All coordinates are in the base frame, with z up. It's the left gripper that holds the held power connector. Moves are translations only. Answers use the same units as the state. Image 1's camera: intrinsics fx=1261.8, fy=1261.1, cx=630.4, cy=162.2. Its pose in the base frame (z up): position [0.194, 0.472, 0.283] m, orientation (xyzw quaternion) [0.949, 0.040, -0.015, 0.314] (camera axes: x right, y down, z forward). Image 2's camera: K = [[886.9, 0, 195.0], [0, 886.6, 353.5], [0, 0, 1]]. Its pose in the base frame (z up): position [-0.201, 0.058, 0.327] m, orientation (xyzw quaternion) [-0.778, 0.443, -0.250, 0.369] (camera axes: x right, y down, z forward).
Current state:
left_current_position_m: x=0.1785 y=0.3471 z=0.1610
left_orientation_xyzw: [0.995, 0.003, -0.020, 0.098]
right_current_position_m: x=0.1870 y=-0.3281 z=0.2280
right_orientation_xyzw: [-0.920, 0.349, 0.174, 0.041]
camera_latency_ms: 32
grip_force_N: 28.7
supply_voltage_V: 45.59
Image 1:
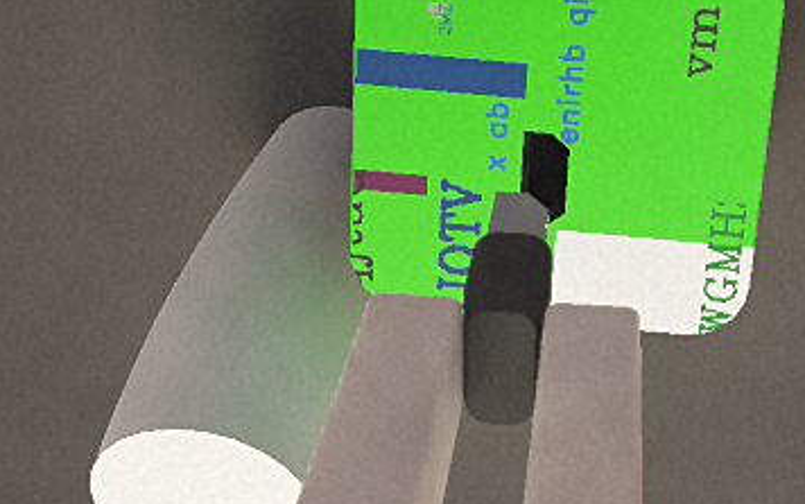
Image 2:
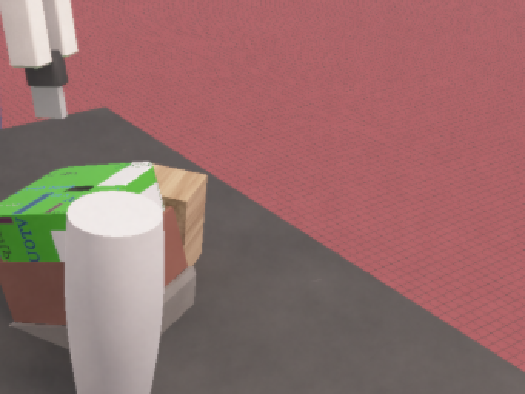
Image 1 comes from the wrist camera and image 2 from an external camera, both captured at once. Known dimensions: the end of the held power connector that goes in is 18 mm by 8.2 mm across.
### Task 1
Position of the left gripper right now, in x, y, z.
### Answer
x=0.1785 y=0.3471 z=0.1610
